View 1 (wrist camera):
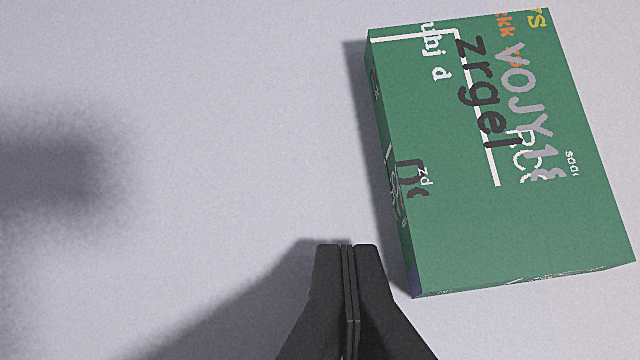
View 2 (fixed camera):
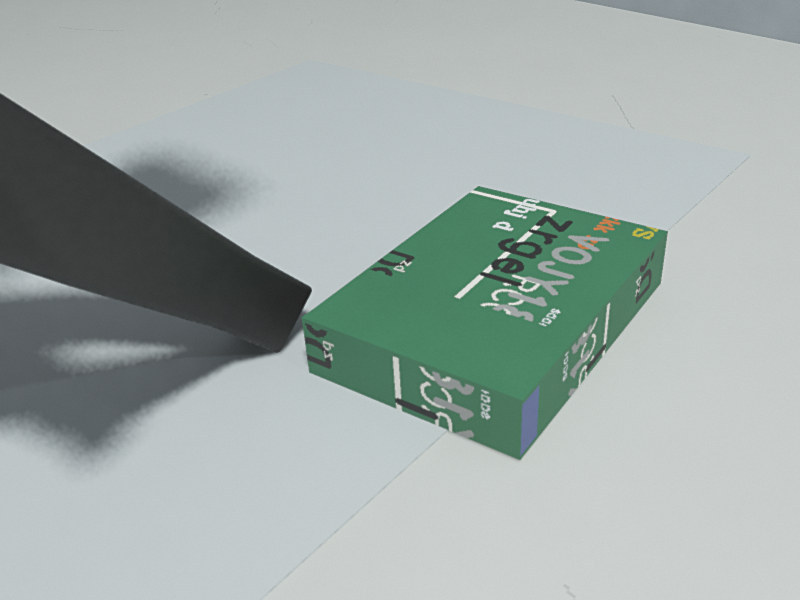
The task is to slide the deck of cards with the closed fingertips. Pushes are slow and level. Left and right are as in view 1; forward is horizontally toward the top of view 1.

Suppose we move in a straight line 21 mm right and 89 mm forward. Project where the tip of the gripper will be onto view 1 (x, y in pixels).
(400, 25)

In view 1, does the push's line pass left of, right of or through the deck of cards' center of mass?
Left of it

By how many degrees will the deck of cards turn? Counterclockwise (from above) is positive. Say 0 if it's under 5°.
-15
